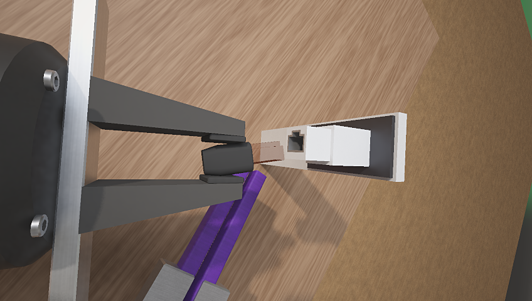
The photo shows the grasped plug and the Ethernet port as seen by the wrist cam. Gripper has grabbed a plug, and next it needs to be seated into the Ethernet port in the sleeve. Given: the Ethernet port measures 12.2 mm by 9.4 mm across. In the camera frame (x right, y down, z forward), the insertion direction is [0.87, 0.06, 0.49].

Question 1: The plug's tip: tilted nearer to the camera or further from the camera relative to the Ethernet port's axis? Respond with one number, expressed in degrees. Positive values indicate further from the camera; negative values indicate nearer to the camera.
-10
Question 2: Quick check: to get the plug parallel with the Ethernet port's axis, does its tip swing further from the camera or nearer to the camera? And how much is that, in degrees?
further, 10°
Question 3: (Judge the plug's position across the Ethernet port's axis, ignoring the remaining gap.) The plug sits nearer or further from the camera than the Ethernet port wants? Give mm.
Nearer, 3.6 mm.
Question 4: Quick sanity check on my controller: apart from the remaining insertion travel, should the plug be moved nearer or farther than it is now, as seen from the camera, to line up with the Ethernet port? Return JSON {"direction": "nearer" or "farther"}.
{"direction": "farther"}
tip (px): (279, 152)
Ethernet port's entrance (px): (295, 143)
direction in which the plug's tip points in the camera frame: [0.94, -0.11, 0.32]
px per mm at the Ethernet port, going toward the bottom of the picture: 1.9
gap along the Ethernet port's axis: 11.8 mm
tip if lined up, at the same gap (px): (276, 141)
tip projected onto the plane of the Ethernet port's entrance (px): (299, 153)
